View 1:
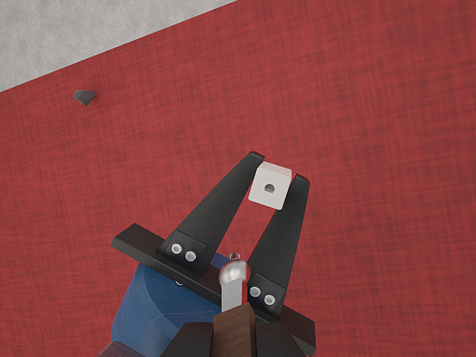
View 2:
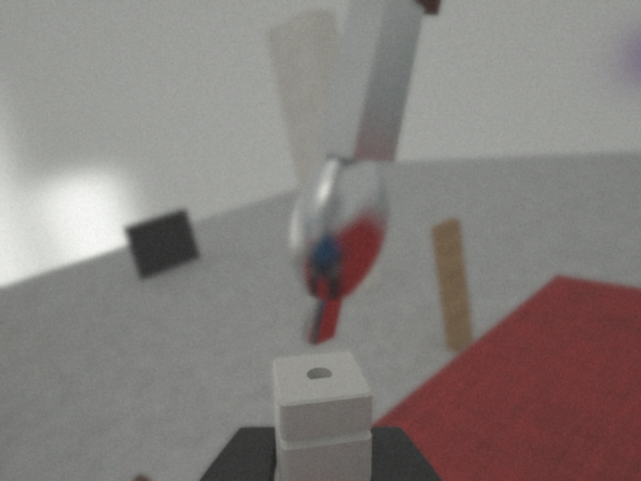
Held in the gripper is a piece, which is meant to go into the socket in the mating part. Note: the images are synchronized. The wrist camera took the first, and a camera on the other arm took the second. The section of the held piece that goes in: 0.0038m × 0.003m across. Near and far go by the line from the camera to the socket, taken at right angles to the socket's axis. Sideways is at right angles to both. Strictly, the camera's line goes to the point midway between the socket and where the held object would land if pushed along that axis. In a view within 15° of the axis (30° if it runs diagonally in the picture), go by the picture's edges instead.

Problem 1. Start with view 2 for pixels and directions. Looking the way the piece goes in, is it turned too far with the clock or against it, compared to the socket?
Against it
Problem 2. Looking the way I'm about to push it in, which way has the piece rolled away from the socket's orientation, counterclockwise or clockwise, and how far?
Counterclockwise, 41°.
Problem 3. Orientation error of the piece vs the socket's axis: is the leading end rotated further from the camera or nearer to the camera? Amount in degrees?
further, 2°
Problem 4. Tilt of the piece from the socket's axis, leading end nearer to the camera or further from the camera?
further
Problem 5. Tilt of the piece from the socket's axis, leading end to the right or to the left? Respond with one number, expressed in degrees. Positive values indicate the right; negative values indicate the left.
-12
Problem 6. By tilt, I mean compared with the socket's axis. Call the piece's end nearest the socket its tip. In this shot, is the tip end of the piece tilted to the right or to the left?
It's tilted to the left.
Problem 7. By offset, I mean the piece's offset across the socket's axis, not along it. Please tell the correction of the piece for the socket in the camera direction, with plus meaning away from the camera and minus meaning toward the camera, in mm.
+25.3 mm
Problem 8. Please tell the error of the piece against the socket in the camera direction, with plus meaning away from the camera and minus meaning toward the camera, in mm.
-25.3 mm
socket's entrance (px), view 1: [269, 188]
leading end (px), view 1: [234, 256]
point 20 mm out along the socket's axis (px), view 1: [265, 199]
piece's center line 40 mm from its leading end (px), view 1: [233, 332]
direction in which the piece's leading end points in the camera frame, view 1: [0.00, -0.28, 0.96]
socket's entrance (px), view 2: [319, 374]
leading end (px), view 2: [317, 337]
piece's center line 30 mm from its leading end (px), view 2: [383, 29]
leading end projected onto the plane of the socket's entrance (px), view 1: [242, 239]
